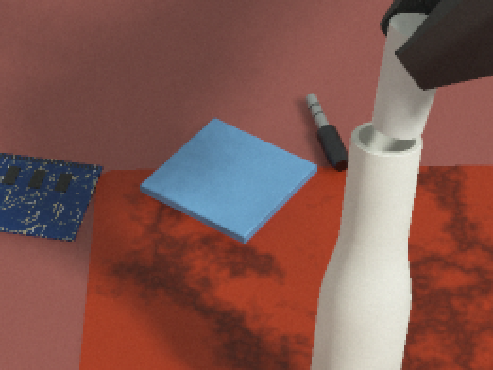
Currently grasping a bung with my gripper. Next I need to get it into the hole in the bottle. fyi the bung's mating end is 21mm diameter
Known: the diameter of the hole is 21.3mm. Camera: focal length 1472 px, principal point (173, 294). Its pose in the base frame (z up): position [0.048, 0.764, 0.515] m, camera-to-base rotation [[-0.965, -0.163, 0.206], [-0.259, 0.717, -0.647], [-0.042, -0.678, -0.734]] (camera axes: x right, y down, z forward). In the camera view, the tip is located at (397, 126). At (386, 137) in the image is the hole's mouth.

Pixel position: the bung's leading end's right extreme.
(422, 131)
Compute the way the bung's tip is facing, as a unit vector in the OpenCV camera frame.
[-0.13, 0.81, 0.57]
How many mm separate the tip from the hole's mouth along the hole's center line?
9.9 mm
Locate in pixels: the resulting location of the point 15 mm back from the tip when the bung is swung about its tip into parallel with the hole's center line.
(402, 89)
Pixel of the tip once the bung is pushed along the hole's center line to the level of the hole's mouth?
(393, 150)
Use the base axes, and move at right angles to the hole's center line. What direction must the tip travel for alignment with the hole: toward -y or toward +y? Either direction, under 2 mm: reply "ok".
-y
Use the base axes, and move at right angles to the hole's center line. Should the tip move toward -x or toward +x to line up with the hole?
+x
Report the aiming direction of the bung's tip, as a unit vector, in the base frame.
[0.11, 0.25, -0.96]
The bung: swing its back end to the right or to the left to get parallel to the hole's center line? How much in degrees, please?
left, 5°
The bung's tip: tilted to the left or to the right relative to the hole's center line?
left
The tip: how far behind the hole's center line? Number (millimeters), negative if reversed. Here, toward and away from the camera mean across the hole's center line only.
-8.8
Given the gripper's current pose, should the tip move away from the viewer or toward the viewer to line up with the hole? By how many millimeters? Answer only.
away, 8.8 mm
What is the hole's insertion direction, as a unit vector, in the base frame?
[0.02, 0.21, -0.98]
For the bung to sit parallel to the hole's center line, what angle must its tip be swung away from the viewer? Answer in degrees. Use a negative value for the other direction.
2
